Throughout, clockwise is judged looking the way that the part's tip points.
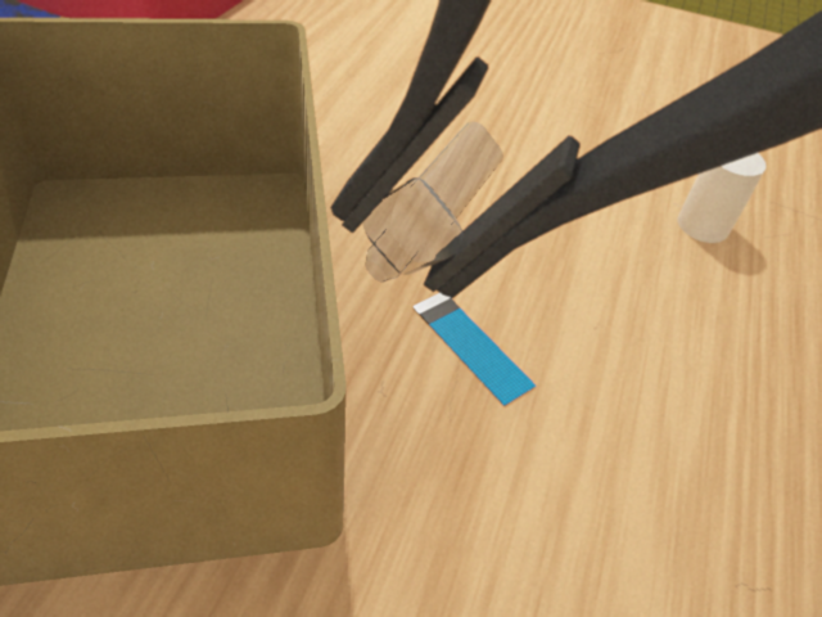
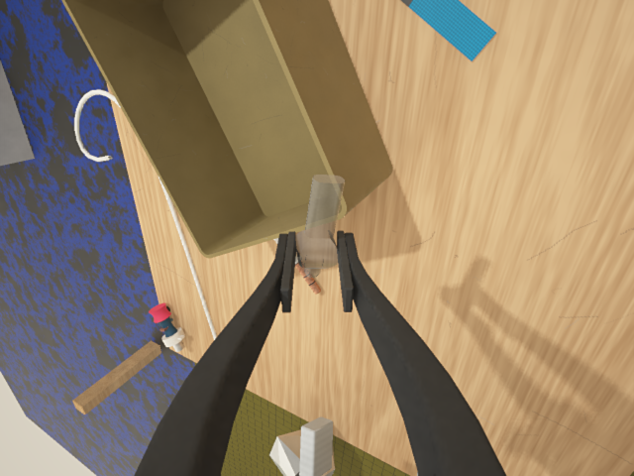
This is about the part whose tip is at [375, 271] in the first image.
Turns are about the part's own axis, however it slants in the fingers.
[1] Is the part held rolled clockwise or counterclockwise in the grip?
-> Counterclockwise
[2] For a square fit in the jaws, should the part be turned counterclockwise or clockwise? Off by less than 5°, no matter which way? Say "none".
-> Clockwise
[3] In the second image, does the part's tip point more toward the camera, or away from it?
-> Away
